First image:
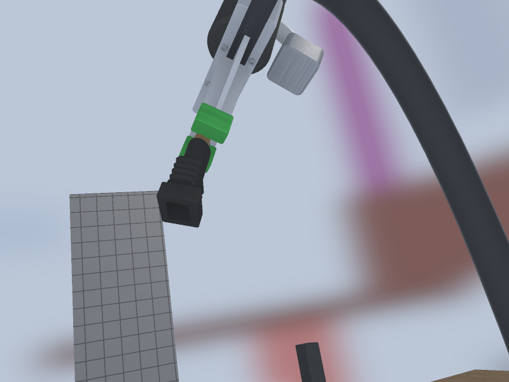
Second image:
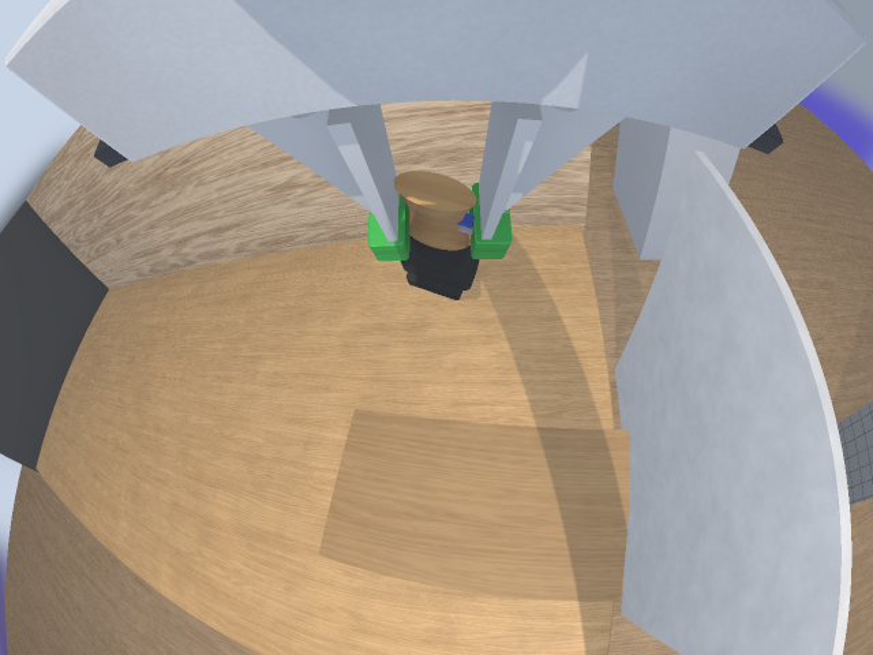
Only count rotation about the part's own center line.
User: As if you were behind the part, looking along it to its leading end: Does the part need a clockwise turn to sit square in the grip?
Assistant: No
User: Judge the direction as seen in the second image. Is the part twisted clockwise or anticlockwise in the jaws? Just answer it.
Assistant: Clockwise
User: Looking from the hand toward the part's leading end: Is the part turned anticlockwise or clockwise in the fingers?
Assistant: Clockwise
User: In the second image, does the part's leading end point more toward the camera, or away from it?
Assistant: Away
